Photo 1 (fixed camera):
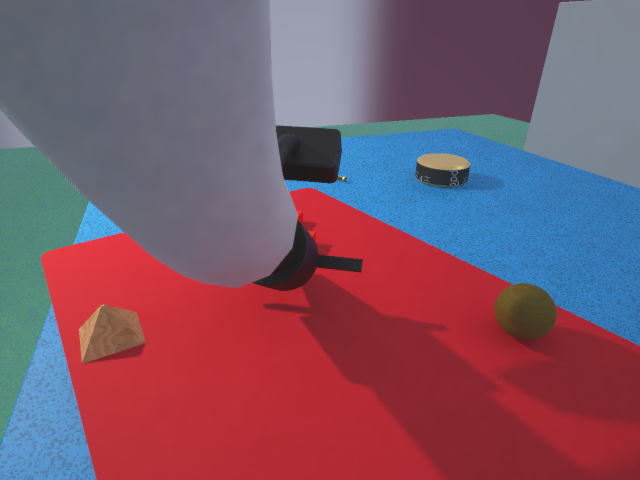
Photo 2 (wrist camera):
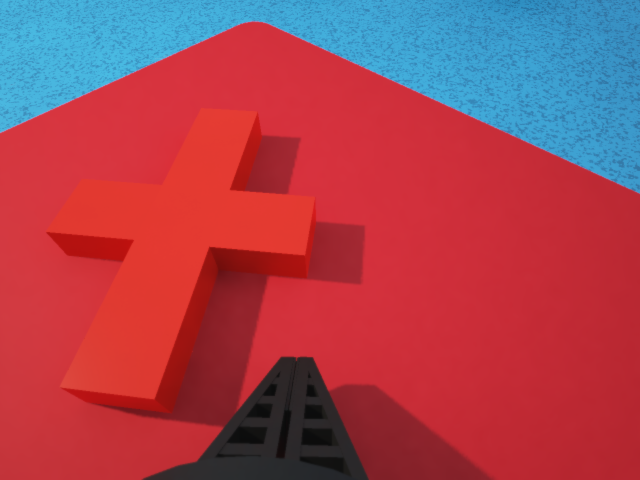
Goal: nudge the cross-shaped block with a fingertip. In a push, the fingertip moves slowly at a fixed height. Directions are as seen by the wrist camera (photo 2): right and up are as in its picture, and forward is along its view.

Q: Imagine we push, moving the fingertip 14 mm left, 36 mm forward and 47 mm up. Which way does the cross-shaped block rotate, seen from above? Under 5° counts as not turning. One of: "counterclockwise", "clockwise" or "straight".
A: counterclockwise

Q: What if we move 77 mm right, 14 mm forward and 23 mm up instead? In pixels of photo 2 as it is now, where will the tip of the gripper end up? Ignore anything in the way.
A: (531, 295)
